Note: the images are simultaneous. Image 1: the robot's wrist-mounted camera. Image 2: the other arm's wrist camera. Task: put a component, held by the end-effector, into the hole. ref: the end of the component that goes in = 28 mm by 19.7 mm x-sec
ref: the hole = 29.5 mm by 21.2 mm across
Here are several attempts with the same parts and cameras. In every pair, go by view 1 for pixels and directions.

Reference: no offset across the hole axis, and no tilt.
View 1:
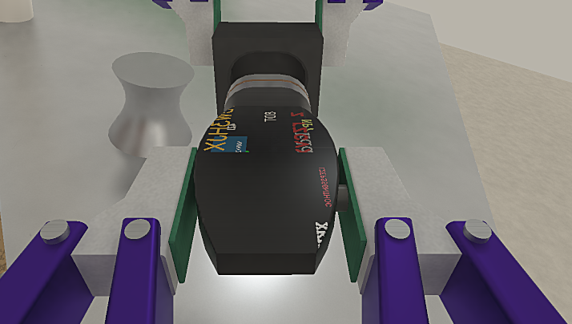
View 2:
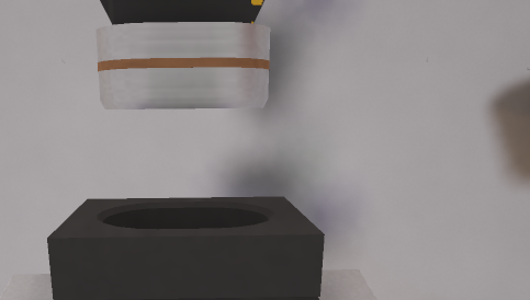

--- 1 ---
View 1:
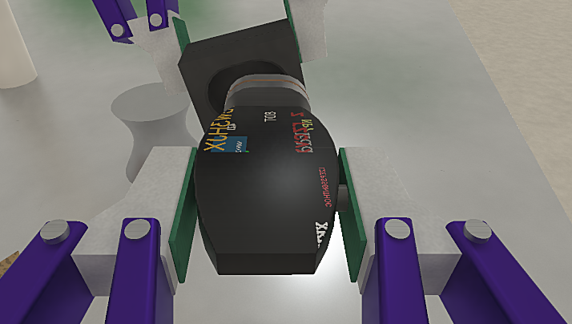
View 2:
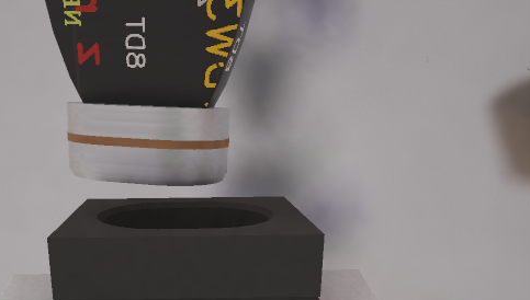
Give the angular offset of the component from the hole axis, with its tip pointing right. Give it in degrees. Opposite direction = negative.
3

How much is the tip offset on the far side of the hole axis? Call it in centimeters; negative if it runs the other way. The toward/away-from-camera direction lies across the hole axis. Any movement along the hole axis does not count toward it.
0.00

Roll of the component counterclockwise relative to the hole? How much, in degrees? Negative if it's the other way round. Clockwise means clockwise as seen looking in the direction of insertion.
-14
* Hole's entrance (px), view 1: (248, 92)
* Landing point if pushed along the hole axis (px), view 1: (266, 91)
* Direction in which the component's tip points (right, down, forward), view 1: [-0.01, -0.50, 0.86]
